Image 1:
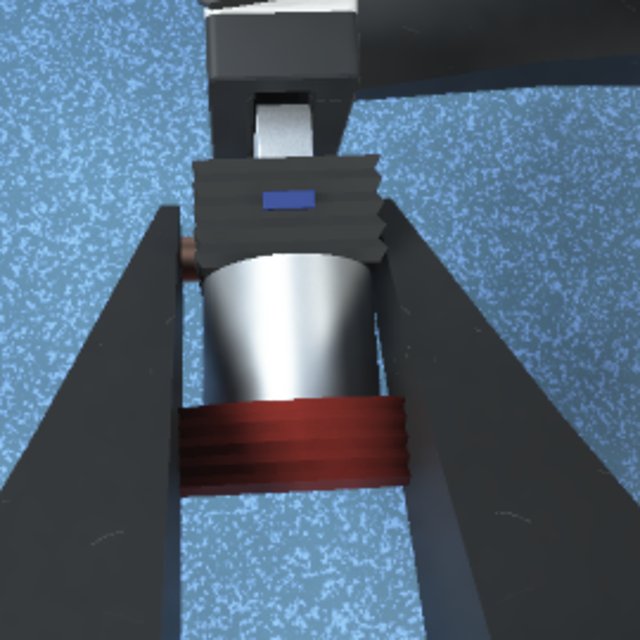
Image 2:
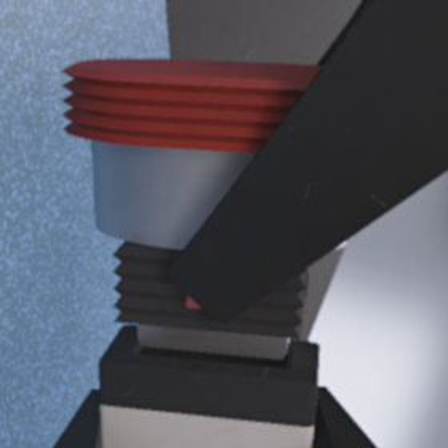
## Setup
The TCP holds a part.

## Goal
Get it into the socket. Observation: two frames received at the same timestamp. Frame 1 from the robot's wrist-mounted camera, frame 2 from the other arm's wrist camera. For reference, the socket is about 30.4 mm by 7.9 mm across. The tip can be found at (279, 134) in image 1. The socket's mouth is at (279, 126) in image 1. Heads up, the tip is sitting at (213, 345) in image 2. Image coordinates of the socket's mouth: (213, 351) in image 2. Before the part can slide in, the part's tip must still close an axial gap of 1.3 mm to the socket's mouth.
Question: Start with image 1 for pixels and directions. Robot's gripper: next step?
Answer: It's lined up and straight, so guide it straight in.
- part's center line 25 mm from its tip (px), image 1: (286, 296)
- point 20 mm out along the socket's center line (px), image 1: (284, 254)
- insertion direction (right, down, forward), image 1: [-0.05, -0.97, 0.25]
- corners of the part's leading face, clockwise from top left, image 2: (148, 332), (284, 345), (282, 359), (141, 346)
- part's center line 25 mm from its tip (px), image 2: (219, 225)
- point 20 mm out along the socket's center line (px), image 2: (217, 257)
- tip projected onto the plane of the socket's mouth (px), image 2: (213, 351)
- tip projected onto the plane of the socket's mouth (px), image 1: (279, 126)
